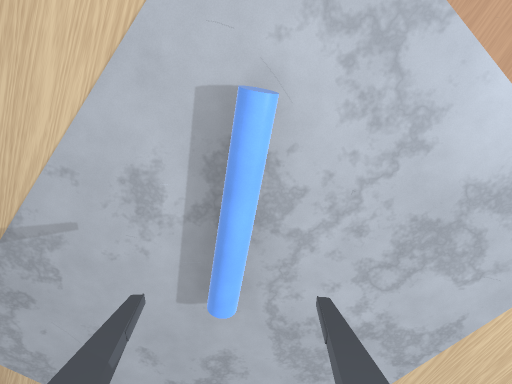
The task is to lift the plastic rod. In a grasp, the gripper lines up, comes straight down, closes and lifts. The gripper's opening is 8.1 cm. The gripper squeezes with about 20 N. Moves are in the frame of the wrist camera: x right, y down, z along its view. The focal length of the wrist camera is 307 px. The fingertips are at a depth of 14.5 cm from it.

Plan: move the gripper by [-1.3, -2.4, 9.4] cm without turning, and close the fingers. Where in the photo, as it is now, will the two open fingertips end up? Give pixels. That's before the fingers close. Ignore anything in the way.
[172, 225] and [276, 227]

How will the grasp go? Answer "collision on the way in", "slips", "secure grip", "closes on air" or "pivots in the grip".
secure grip
